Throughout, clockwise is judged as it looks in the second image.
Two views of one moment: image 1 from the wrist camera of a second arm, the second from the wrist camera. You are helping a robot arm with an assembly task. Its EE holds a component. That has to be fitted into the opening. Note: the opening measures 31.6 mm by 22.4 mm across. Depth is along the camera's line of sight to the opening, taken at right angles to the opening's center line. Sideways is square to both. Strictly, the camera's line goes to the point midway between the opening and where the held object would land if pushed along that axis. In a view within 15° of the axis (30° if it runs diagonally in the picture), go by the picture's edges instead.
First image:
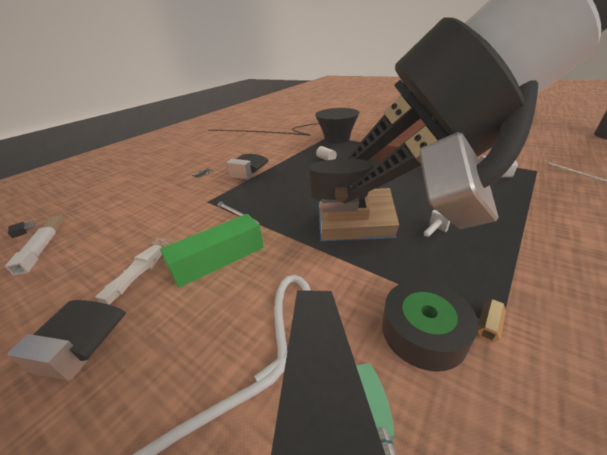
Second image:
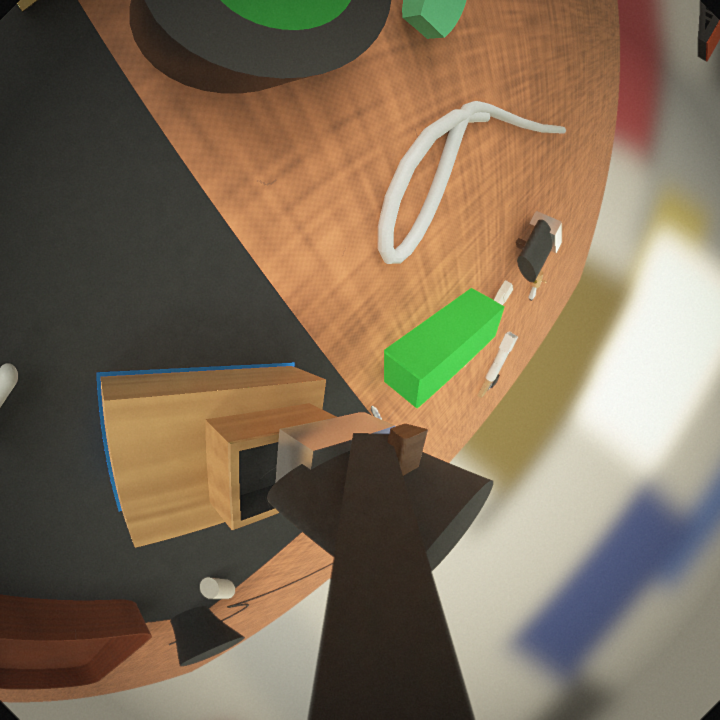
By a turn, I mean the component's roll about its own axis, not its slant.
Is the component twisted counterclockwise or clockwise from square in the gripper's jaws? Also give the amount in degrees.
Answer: Clockwise, 13°
